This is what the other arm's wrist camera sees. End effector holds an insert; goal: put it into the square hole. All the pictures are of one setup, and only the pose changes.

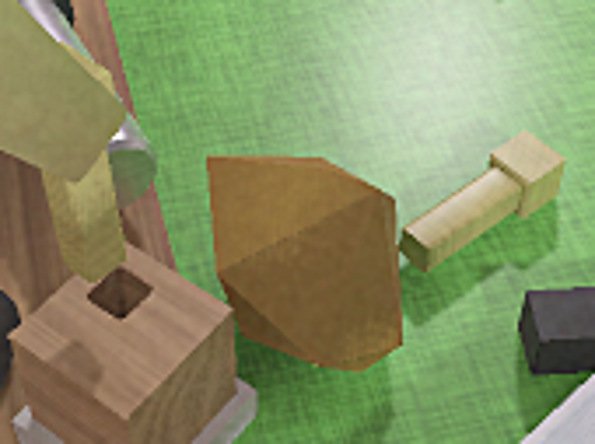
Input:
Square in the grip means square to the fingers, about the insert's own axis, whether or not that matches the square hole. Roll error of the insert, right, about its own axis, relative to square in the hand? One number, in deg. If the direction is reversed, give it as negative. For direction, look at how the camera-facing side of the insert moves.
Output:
0
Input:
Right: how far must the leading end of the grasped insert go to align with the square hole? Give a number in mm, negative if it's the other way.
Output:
+4
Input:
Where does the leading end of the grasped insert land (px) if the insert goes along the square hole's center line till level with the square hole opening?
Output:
[102, 298]

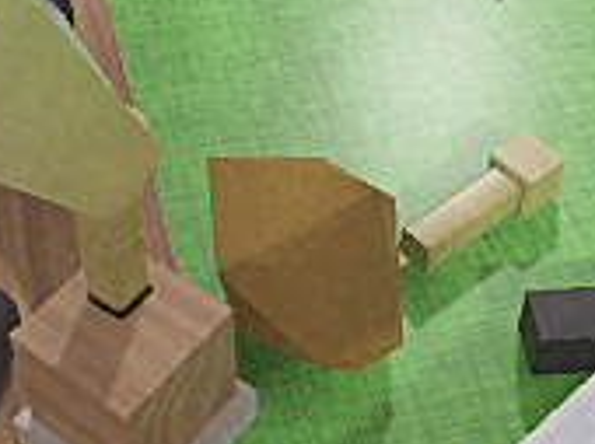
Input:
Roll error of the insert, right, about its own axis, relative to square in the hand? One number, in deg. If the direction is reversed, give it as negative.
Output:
0
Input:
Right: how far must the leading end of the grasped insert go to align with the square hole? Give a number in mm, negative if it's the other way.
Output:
0
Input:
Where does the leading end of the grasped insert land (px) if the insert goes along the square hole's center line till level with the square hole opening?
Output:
[119, 292]

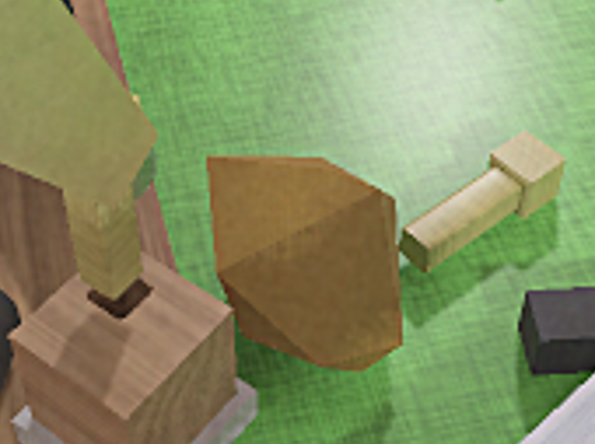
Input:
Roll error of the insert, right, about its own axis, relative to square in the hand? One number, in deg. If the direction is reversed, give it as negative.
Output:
0
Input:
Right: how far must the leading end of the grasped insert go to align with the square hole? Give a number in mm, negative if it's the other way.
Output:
+1
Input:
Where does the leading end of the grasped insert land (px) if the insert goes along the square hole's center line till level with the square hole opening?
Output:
[115, 296]

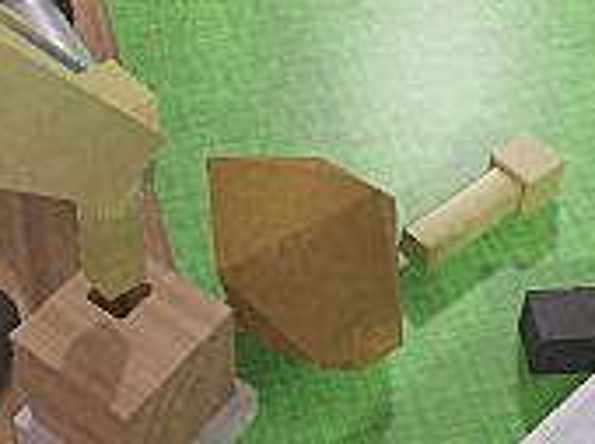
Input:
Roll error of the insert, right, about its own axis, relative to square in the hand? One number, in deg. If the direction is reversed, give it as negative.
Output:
-1
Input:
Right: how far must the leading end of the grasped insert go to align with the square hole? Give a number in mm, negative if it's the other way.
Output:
0
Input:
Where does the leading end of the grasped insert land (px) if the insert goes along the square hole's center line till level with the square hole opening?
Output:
[118, 302]

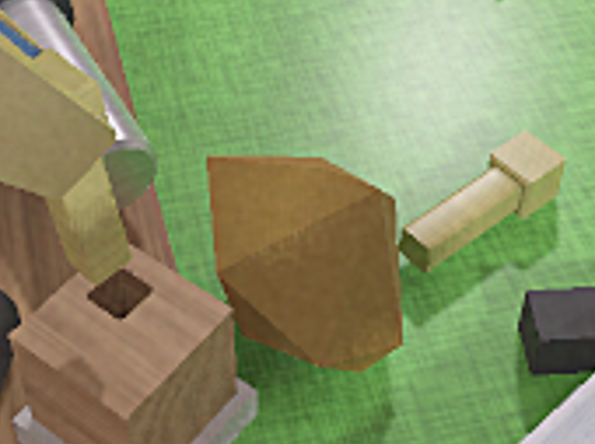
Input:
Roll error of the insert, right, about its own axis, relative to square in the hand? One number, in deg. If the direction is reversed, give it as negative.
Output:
+8
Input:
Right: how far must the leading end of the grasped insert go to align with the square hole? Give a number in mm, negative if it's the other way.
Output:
+3
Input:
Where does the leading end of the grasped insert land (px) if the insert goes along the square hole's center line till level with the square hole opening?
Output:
[108, 303]

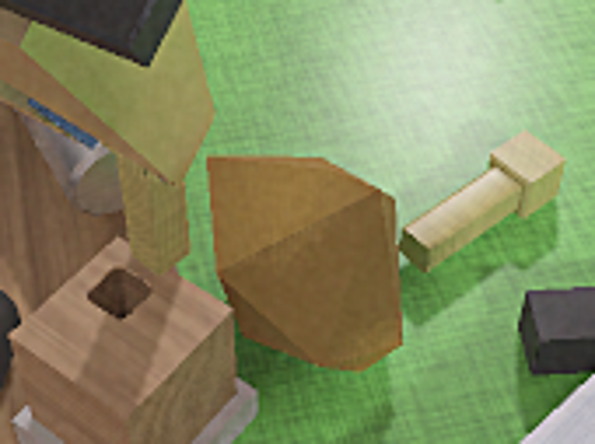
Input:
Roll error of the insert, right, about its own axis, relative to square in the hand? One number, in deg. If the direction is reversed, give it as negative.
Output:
-14
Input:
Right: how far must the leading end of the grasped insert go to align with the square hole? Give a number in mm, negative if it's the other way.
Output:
-11
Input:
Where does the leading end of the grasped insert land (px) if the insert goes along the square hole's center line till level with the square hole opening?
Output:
[161, 253]

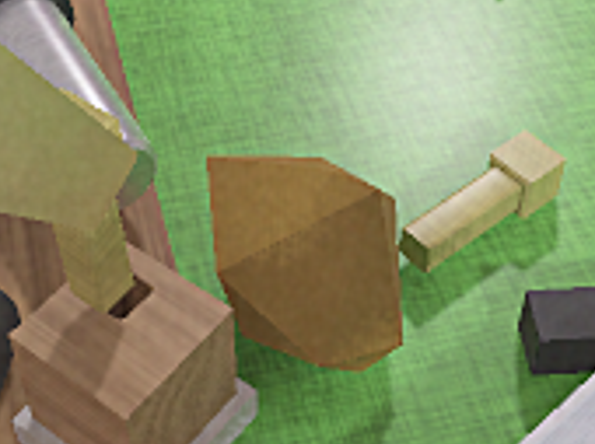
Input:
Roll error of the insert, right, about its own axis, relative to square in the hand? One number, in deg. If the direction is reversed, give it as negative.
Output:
0
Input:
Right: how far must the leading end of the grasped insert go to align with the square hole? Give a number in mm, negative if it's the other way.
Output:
+4
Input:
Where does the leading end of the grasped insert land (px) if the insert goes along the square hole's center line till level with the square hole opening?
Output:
[105, 302]

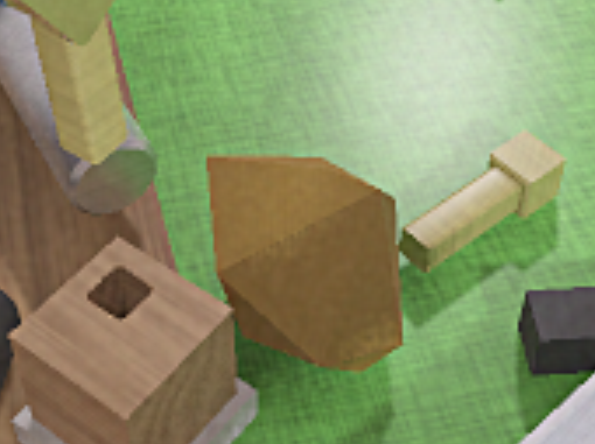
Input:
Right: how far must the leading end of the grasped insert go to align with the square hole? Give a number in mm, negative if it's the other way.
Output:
0
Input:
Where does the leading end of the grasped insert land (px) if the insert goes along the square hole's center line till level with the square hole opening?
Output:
[114, 264]
